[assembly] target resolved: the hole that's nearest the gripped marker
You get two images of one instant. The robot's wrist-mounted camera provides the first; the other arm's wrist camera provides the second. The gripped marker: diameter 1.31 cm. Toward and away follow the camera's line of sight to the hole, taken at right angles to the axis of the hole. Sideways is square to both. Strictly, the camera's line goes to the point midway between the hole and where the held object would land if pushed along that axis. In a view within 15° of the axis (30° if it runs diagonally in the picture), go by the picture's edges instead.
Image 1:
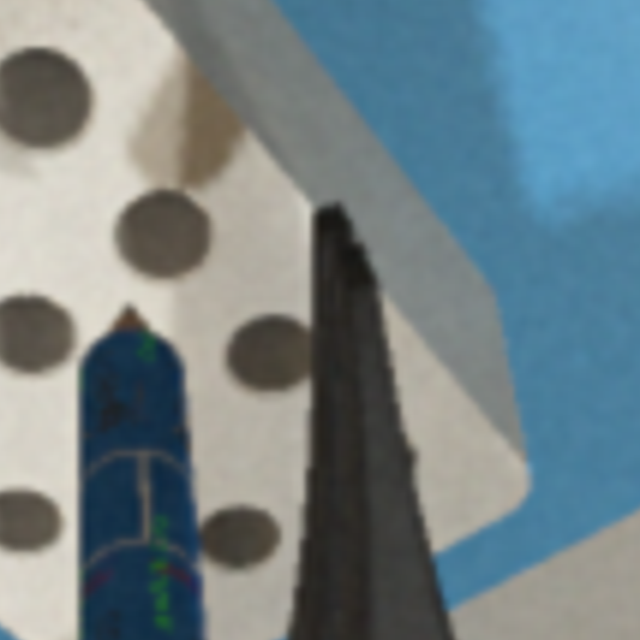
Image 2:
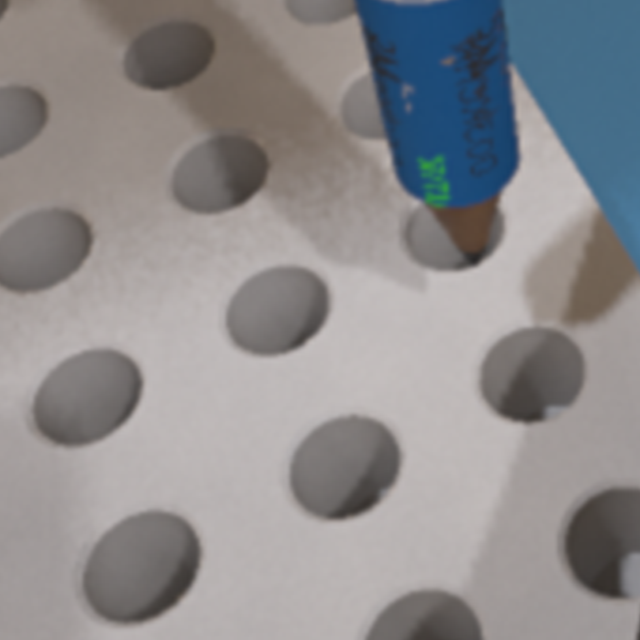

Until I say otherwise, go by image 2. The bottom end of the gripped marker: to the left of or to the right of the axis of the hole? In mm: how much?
Left, 2.3 mm
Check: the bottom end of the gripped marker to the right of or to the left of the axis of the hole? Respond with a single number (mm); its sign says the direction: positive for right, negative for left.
-2.3
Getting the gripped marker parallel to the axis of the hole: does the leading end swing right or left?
Right
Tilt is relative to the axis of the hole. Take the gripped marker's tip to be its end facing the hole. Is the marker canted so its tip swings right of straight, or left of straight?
Left
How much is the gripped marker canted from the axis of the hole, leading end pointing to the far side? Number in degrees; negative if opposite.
-5
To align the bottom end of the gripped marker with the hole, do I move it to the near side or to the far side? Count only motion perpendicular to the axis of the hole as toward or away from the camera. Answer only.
Near side
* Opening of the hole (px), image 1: (163, 238)
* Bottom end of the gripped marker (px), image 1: (128, 308)
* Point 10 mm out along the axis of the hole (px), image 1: (163, 281)
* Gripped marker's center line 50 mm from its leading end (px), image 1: (137, 531)
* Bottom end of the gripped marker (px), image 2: (475, 263)
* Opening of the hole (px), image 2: (531, 370)
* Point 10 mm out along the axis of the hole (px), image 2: (519, 332)
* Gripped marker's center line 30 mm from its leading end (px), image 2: (441, 70)
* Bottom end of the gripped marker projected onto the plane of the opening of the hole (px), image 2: (503, 344)
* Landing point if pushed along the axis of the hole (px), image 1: (130, 219)
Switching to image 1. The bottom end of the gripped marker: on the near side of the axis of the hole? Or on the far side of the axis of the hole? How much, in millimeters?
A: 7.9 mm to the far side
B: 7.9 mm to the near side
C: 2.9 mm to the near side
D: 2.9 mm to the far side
C
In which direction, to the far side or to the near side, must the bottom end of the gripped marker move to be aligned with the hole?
Far side
